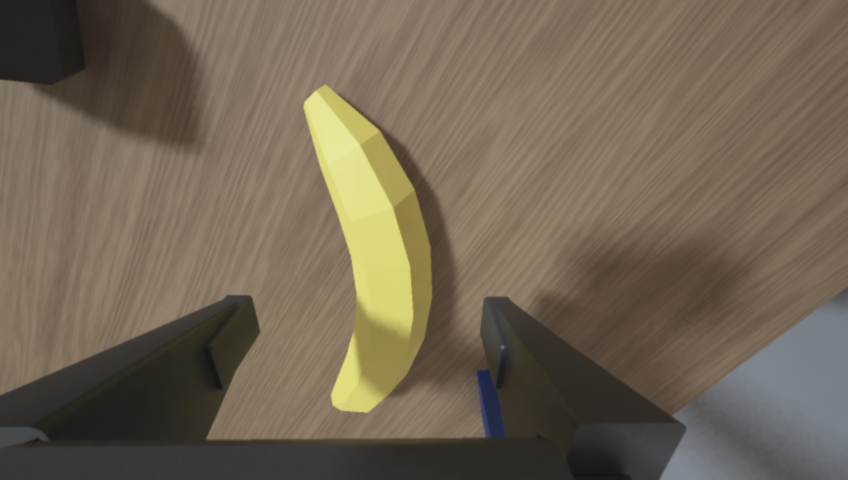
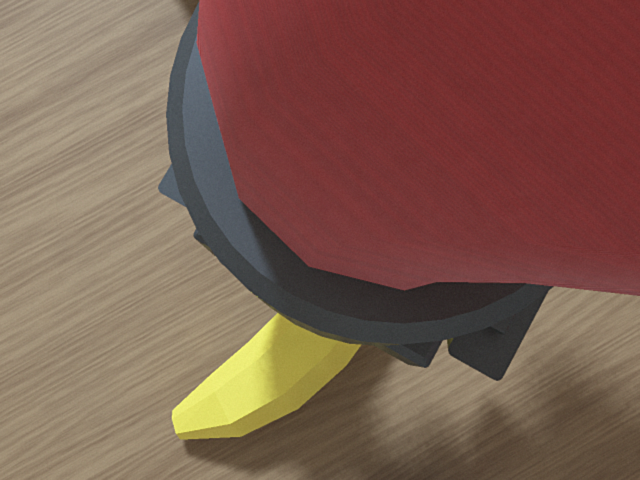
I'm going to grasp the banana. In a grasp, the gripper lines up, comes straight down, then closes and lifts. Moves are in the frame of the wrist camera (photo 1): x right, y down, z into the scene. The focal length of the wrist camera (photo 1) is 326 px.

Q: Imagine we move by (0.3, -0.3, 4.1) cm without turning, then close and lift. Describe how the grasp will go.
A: It's held firmly, and lifts cleanly.

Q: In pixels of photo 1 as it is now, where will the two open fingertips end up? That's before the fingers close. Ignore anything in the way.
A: (312, 286) and (471, 287)

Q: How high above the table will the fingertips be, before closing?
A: 0.7 cm

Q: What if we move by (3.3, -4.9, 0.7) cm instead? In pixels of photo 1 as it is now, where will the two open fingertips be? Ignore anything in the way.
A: (368, 162) and (576, 166)

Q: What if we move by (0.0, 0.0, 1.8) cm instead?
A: (282, 303) and (472, 304)

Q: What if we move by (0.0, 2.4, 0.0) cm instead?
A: (257, 390) and (481, 390)
